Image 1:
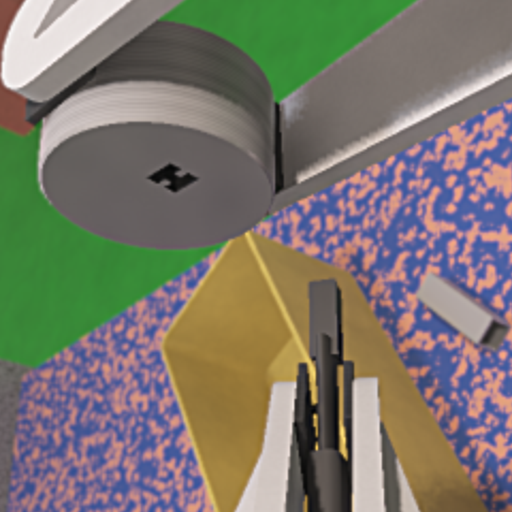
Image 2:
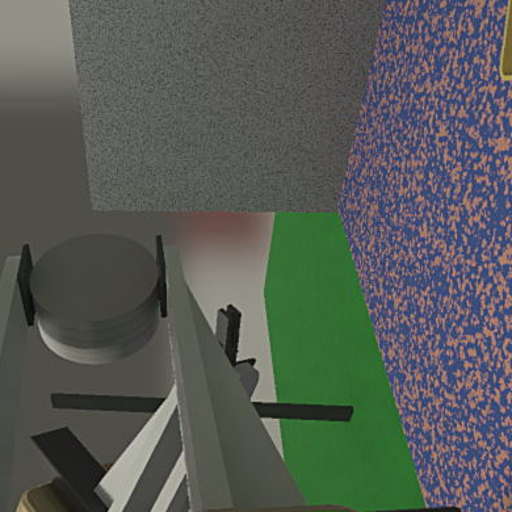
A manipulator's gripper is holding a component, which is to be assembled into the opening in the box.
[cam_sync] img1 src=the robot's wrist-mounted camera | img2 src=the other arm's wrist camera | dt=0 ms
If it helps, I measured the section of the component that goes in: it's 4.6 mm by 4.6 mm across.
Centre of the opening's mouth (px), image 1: [172, 178]
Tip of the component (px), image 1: [325, 286]
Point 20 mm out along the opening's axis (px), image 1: [167, 308]
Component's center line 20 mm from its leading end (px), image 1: [327, 395]
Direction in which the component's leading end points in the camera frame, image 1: [-0.04, -0.92, 0.39]
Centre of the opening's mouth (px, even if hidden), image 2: [95, 329]
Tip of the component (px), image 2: [229, 311]
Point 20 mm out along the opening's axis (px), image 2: [102, 376]
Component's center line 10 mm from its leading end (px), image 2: [226, 336]
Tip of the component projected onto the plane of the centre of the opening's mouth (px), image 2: [229, 308]
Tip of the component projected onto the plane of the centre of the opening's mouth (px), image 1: [325, 279]
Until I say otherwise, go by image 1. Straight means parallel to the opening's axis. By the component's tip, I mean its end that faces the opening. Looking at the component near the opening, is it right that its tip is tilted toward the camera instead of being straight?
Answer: No
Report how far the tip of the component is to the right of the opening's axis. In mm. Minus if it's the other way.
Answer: 23.0
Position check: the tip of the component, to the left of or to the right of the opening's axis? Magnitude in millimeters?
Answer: 23.0 mm right
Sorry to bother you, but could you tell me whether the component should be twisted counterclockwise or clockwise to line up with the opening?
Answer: Counterclockwise
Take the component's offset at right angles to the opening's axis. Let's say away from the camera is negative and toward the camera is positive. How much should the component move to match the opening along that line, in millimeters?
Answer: +28.5 mm
